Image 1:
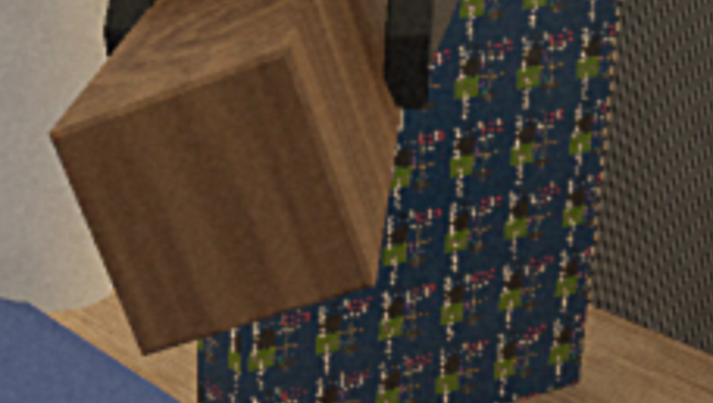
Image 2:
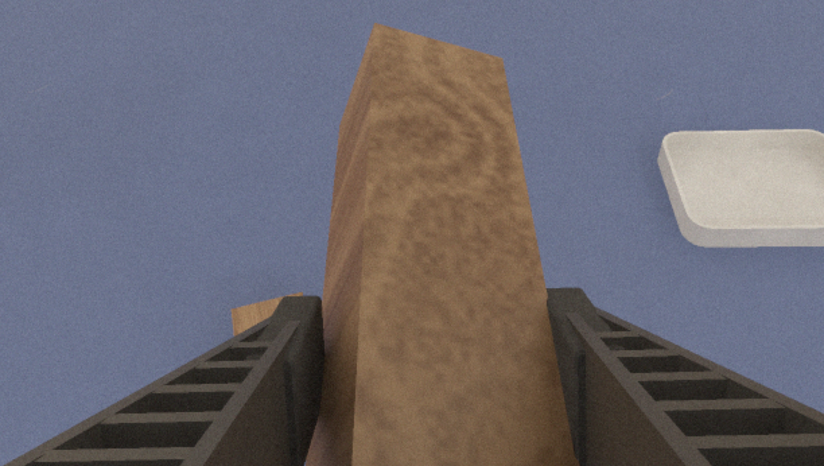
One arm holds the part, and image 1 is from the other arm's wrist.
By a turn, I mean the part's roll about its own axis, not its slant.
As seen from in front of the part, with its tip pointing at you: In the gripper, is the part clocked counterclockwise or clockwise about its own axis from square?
counterclockwise
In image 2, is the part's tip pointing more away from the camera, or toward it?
away
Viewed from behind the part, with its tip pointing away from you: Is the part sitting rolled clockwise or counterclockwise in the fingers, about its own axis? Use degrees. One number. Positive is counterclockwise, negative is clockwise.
-20.8
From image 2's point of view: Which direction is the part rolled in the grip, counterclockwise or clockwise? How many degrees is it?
20.8° clockwise
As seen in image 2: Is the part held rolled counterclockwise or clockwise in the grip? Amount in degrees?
20.8° clockwise
